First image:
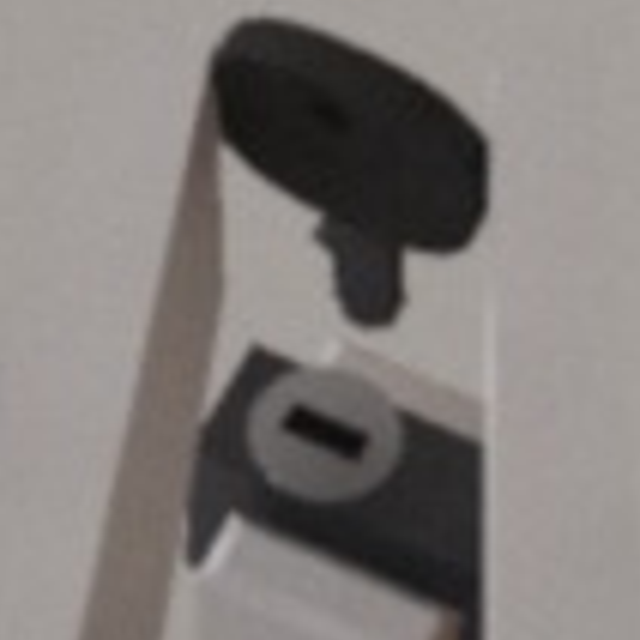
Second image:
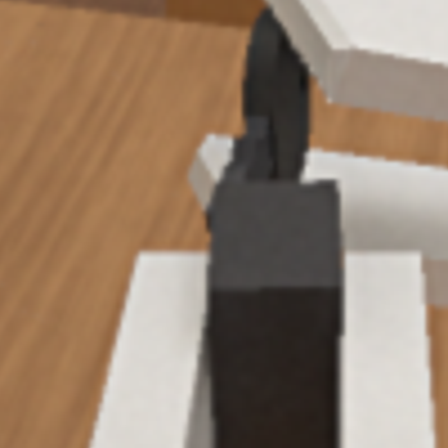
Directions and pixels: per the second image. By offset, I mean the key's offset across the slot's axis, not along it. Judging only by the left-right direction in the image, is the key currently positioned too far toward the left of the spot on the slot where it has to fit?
Yes

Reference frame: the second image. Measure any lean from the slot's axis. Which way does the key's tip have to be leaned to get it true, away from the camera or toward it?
Toward

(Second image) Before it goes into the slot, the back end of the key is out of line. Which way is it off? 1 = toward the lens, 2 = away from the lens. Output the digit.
1

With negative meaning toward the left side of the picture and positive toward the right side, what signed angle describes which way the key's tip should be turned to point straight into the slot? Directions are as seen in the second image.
+11°

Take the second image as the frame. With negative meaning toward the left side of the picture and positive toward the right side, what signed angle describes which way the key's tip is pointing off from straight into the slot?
-11°

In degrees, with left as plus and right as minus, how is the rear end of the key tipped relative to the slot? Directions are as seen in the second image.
-11°
